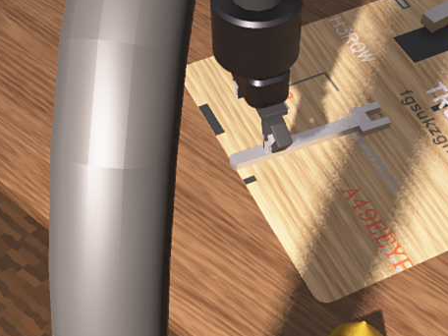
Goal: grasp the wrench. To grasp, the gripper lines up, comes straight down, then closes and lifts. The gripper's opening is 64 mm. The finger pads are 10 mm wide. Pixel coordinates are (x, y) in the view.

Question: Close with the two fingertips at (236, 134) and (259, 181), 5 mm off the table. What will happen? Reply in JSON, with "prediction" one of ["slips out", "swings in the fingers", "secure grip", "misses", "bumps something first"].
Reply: {"prediction": "secure grip"}
